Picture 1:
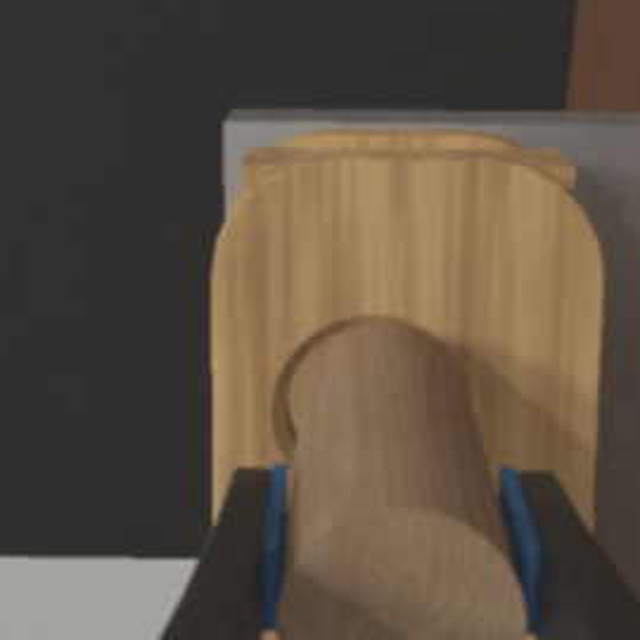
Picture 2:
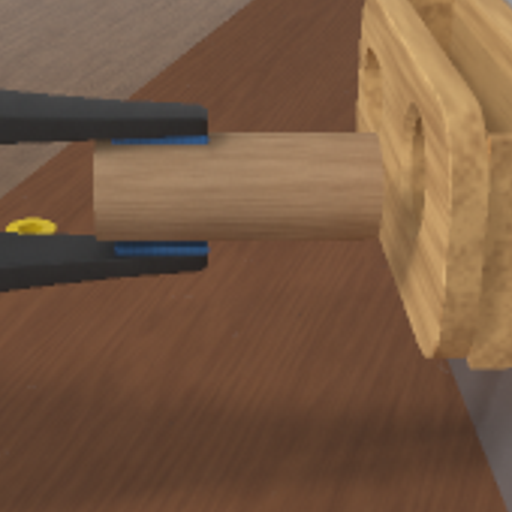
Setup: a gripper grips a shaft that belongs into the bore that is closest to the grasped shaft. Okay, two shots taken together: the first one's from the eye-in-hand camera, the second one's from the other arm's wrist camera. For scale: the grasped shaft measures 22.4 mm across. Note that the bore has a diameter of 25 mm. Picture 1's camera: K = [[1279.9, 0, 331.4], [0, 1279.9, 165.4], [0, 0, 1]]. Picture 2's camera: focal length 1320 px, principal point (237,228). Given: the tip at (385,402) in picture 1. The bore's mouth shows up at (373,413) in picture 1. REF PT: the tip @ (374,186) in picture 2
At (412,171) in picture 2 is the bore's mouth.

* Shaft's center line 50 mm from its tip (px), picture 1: (398,585)
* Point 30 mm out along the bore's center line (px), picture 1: (380,505)
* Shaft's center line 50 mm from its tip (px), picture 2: (133,186)
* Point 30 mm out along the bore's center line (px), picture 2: (270,172)
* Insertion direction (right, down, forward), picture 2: [1.00, -0.01, 0.05]
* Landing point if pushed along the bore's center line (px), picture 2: (416,185)
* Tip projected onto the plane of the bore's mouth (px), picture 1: (383,380)

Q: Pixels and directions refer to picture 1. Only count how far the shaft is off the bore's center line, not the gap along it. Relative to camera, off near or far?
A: Near

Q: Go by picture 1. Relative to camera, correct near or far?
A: Far

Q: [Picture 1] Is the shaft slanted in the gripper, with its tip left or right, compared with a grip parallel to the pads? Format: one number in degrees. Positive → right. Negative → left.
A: +0.6

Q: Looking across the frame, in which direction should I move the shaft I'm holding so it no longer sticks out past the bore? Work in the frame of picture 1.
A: To the left.

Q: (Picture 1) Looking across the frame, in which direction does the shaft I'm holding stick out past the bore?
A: To the right.

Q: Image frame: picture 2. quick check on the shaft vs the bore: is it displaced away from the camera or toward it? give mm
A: toward the camera, 4.1 mm
